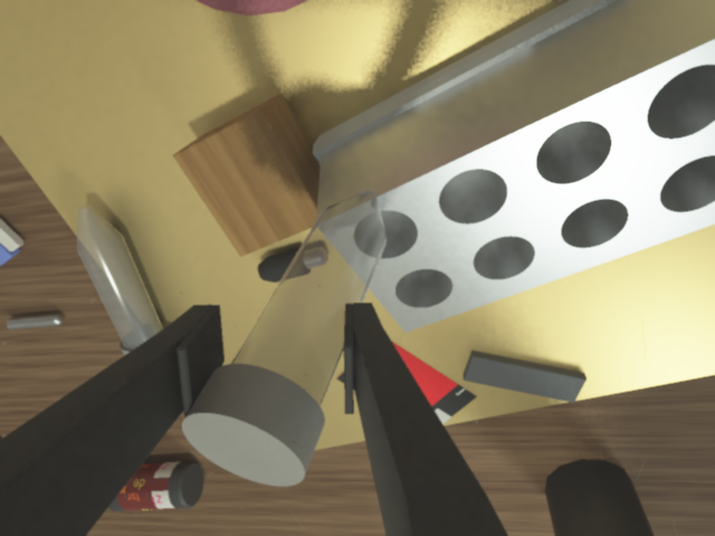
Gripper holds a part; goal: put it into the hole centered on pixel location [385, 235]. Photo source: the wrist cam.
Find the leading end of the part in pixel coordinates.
(369, 197)

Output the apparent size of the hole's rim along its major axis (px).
64 px

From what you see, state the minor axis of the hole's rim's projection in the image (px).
48 px

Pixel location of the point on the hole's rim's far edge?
(387, 258)

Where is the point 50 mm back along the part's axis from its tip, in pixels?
(327, 281)

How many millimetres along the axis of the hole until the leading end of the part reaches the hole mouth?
1 mm

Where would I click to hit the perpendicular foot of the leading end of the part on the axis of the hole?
(385, 237)

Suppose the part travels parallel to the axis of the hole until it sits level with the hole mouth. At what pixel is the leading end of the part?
(369, 195)

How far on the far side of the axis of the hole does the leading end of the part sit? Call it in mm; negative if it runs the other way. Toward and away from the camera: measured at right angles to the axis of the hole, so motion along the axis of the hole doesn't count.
-22

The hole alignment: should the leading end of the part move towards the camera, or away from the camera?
Away

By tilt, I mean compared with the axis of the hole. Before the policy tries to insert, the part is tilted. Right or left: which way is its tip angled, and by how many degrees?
Right, 18 degrees

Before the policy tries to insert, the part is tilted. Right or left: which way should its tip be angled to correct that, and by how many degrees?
Left, 18 degrees

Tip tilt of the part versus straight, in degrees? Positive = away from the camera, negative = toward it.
+4°

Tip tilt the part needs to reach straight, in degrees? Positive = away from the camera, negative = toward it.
-4°

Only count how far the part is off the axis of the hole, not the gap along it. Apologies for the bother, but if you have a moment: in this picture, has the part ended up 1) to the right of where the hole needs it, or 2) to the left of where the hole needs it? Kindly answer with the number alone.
2

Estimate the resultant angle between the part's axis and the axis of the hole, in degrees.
18°
